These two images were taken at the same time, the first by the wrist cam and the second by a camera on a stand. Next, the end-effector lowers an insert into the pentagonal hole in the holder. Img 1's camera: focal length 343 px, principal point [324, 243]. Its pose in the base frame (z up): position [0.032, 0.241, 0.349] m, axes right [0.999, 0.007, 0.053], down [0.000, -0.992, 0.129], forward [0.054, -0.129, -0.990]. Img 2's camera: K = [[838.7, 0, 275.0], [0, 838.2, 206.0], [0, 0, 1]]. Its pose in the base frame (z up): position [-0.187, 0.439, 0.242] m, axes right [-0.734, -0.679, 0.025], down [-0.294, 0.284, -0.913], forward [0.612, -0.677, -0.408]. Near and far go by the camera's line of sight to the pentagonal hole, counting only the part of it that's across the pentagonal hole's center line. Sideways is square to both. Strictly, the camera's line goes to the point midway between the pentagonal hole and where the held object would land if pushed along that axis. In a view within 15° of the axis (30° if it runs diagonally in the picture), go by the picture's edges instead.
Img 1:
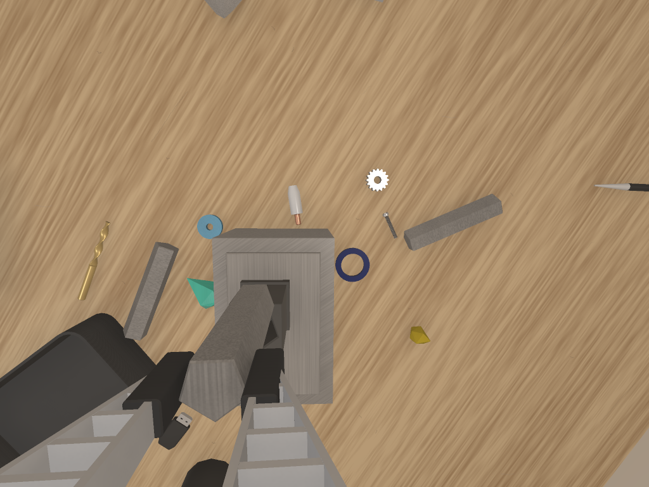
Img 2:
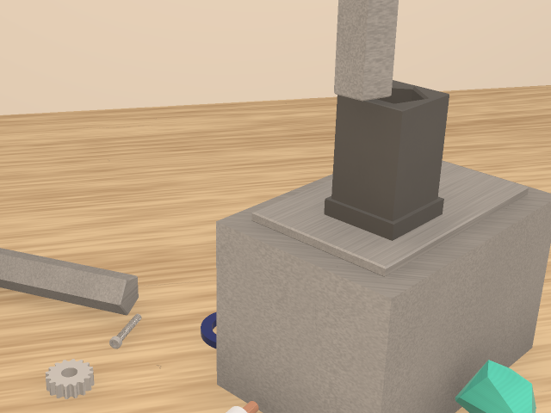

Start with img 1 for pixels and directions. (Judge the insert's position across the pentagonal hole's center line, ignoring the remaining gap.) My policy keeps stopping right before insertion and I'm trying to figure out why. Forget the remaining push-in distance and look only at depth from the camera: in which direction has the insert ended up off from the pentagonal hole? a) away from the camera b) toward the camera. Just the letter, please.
b
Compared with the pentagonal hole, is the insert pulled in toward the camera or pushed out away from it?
Pulled in
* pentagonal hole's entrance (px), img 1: [256, 330]
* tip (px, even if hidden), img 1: [255, 299]
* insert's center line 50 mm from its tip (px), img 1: [240, 332]
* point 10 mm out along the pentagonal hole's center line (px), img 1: [253, 337]
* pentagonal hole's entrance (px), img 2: [393, 93]
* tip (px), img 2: [362, 93]
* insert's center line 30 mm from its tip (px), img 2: [367, 16]
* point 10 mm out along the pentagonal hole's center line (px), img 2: [395, 69]
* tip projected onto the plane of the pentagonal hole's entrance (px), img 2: [361, 103]
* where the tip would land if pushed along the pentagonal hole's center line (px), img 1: [256, 297]
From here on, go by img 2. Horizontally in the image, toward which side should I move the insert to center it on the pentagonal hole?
The right.
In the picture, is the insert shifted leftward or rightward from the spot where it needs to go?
It's shifted leftward.
